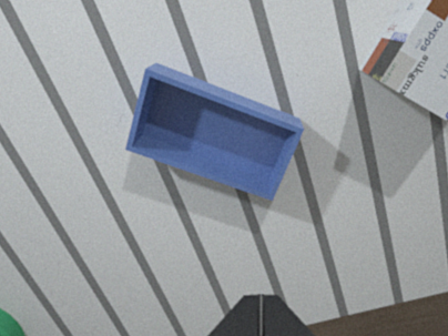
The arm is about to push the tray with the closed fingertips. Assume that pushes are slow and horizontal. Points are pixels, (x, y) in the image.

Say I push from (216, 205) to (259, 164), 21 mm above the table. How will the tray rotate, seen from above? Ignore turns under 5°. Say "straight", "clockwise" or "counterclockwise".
counterclockwise
